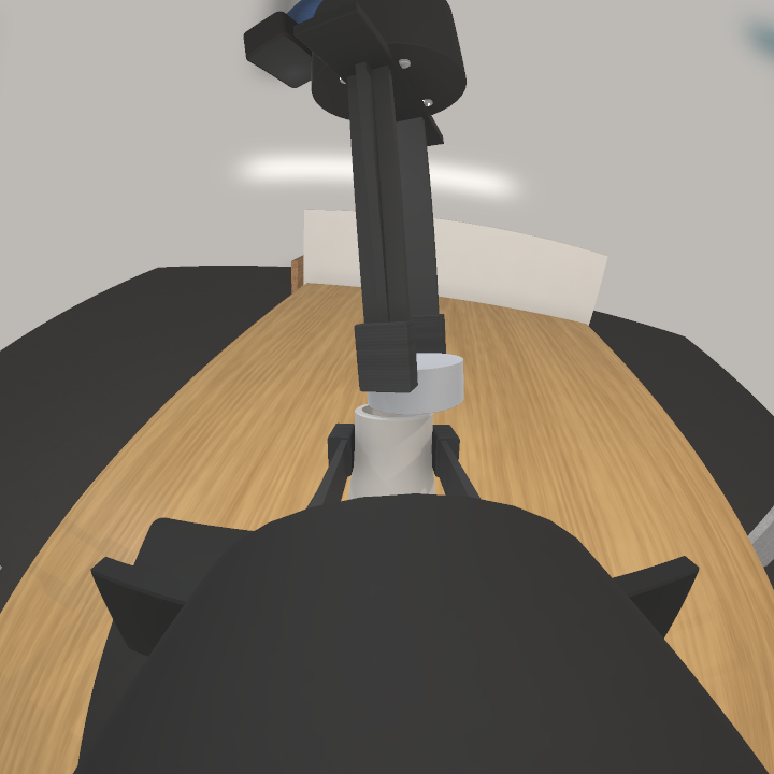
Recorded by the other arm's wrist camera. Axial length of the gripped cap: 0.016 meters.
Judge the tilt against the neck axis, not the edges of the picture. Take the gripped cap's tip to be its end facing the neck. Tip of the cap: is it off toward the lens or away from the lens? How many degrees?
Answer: Away from the lens, 5°
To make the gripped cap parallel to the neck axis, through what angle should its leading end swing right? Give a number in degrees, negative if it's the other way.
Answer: -5
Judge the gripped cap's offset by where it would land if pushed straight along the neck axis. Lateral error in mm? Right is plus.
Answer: 9.3 mm
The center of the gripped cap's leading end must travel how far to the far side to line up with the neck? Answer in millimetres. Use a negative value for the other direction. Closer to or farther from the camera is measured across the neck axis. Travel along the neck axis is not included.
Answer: +11.9
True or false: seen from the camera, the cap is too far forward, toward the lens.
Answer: True
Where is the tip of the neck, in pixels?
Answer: (394, 409)
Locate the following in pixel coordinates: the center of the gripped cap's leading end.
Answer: (415, 399)
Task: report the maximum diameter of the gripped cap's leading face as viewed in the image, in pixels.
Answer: 96
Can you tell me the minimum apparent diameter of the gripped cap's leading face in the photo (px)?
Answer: 27
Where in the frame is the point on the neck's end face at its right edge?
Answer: (431, 410)
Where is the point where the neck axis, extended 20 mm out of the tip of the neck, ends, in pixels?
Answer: (394, 365)
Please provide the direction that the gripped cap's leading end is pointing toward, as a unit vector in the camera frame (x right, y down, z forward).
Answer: [0.07, 0.97, 0.25]
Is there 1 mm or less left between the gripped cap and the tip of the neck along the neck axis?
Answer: no
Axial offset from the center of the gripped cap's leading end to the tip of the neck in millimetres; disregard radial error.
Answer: 7.2 mm
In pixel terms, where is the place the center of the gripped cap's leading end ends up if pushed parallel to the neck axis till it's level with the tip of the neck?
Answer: (415, 416)
